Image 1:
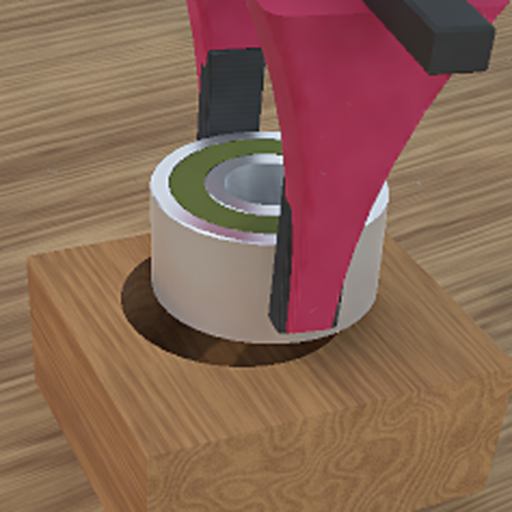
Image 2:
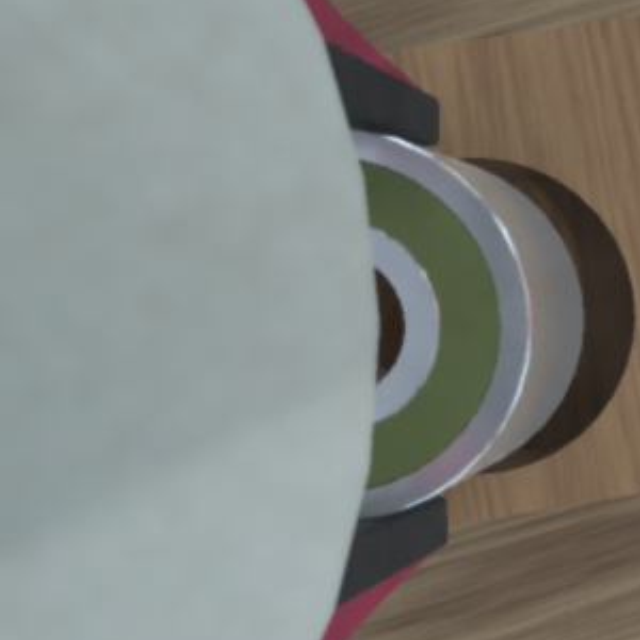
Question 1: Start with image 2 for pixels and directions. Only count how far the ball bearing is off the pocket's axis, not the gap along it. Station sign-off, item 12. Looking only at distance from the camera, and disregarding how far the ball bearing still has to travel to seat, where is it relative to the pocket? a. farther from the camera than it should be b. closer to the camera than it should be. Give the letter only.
a

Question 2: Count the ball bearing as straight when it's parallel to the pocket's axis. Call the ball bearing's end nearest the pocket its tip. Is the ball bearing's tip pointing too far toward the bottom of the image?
No

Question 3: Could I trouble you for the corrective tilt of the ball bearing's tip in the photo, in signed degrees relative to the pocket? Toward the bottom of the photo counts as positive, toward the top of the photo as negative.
+1.9°
